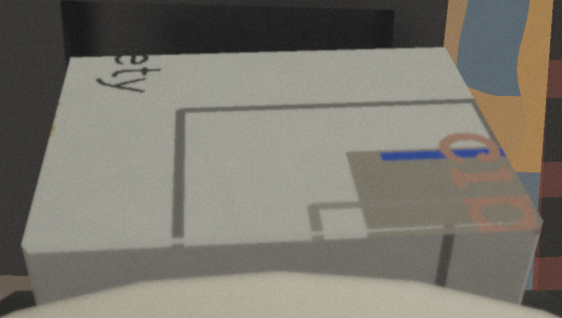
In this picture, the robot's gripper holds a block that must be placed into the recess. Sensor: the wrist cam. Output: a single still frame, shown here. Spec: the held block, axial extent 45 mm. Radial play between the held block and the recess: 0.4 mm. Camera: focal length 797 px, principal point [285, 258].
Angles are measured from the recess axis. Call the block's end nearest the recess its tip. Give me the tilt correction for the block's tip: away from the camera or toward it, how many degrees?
Away from the camera, 13°
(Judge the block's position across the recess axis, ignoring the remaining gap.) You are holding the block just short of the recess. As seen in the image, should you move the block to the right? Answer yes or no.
No
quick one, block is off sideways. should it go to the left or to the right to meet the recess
to the left
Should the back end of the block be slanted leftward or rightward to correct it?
It should be slanted leftward.
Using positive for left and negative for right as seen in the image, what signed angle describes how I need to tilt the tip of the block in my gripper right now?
-8°
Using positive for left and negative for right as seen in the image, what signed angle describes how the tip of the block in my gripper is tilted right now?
8°
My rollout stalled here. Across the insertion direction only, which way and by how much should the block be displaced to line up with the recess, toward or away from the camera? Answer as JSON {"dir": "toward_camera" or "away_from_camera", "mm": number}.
{"dir": "toward_camera", "mm": 1.6}
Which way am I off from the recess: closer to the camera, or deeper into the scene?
Deeper into the scene.
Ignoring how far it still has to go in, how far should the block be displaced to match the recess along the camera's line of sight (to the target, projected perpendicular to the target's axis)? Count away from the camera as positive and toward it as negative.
-1.6 mm
